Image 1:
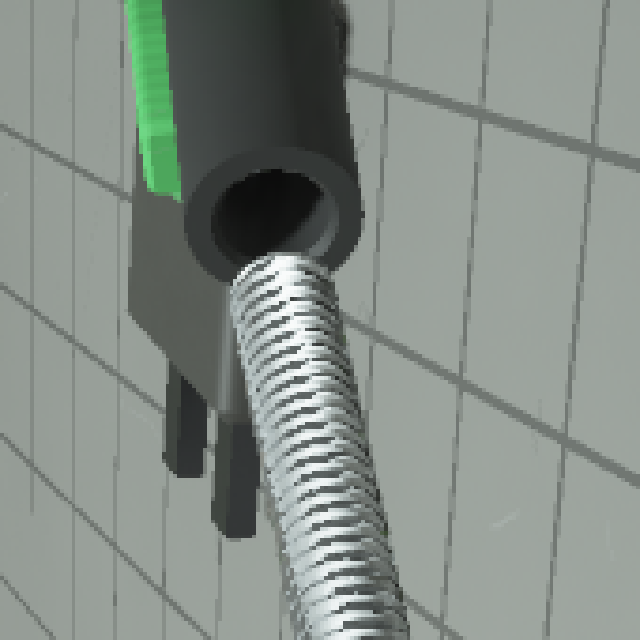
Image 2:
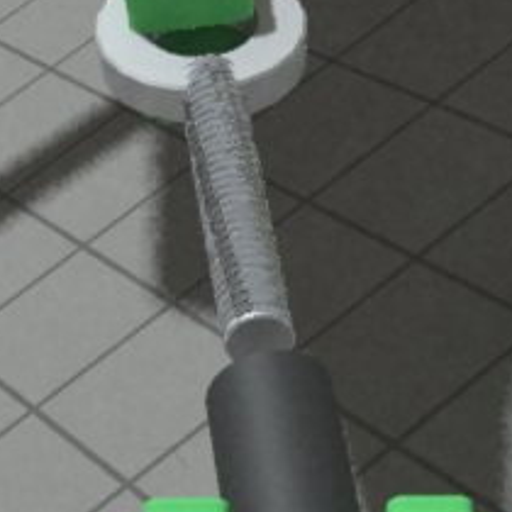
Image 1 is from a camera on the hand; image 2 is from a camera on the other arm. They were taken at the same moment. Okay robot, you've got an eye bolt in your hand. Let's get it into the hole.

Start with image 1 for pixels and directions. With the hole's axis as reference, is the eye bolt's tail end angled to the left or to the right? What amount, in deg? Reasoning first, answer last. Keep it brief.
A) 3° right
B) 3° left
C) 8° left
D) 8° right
Tip at (281, 291)
20 mm back along its center line: (336, 559)
If it were straight, that would be at (316, 561)
The difference has a component of 20.5 px to the right
At about 19.39 px/mm, that's 20.5 / 19.39 = 1.1 mm
Its tail end leans asin(1.1 / 20) = 3° that way, so its tip points to the left
So: A

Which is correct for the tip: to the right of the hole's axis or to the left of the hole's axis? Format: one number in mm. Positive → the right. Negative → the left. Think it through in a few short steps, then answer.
Tip at (281, 291), hole at (274, 222)
Gap along the axis ≈ 5.6 mm
Pushed straight in, it lands at (272, 222)
Its miss has a component of 1.9 px to the left
Scale that way ≈ 17.69 px/mm
Offset = 1.9 / 17.69 = 0.1 mm
So: -0.1

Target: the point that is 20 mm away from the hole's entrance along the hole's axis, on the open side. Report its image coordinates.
(308, 481)

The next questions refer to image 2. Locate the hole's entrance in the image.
(269, 396)

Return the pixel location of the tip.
(259, 343)

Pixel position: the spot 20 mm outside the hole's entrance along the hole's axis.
(236, 219)

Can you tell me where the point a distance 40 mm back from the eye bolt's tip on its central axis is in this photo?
(203, 46)

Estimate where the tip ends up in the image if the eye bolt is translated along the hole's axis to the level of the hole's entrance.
(269, 395)
